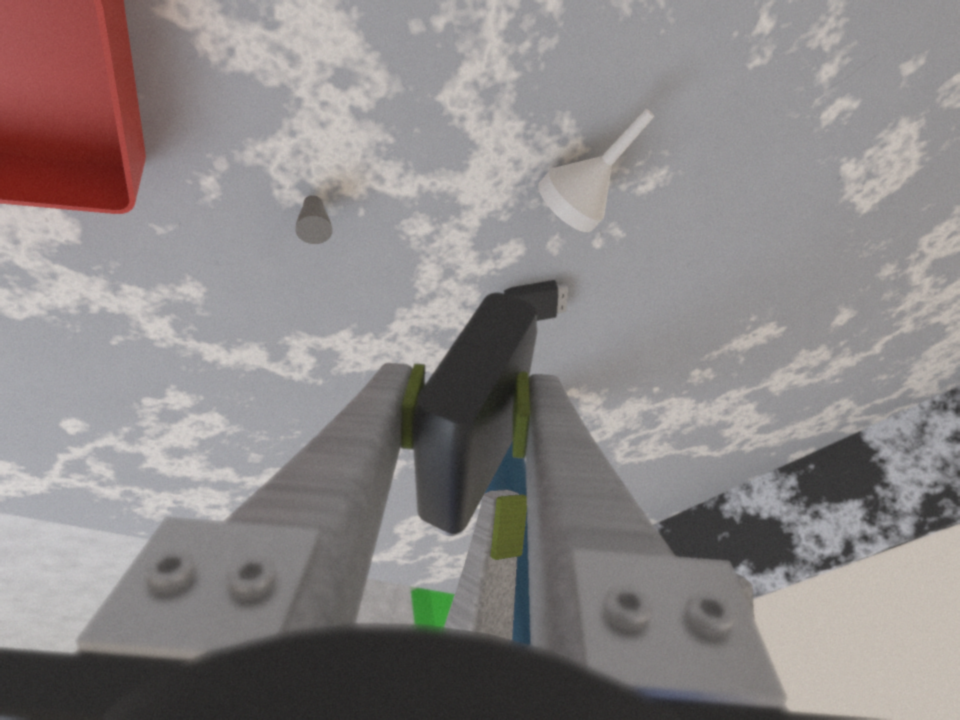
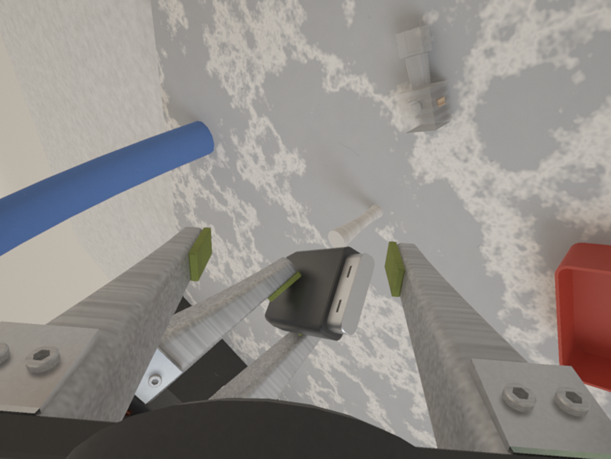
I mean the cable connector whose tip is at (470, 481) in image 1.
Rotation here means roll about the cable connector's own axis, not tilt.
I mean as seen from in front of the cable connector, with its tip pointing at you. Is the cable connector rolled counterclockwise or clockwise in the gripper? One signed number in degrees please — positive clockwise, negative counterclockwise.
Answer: -22
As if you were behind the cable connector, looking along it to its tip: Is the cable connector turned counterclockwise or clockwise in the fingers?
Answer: clockwise
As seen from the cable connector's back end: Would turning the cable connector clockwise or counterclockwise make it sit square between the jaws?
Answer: counterclockwise
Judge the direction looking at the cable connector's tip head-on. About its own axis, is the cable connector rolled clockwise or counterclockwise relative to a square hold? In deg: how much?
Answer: counterclockwise, 22°
